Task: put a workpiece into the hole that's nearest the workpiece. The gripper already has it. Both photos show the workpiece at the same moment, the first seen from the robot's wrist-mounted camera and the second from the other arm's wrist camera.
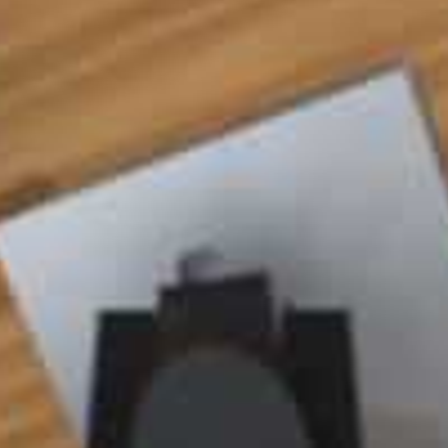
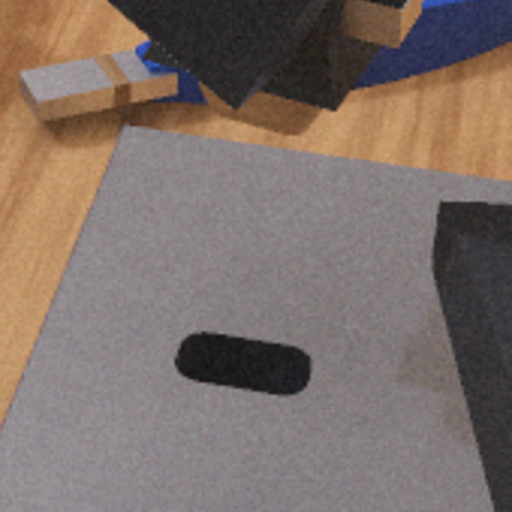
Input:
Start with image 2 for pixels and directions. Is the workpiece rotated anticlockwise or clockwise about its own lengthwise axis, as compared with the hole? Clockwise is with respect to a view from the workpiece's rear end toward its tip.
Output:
clockwise
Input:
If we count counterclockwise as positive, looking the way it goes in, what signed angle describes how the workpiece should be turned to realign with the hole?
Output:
13°
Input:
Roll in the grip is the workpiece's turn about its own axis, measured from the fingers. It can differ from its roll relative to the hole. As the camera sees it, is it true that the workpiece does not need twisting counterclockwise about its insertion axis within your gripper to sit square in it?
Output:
Yes
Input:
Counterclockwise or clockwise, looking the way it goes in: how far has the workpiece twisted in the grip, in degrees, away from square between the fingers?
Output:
counterclockwise, 8 degrees
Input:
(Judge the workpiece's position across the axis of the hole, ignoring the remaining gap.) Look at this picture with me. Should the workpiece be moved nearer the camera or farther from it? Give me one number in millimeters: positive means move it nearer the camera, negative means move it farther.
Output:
+1.7 mm
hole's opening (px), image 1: x=211, y=290
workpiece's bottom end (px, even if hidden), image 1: x=222, y=332
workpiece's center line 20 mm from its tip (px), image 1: x=222, y=380
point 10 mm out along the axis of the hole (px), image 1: x=210, y=308
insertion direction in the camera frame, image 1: [0.00, -0.29, 0.96]
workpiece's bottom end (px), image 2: x=262, y=113
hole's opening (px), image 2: x=243, y=363
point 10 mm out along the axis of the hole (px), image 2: x=250, y=274
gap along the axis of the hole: 25.4 mm
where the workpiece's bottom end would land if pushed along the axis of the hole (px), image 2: x=245, y=350
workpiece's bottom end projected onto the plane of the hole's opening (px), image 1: x=222, y=285
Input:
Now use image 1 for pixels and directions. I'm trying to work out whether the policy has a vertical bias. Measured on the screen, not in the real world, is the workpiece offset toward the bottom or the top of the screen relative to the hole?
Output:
Top
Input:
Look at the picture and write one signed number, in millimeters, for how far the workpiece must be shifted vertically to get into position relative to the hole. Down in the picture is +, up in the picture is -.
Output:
+0.8 mm
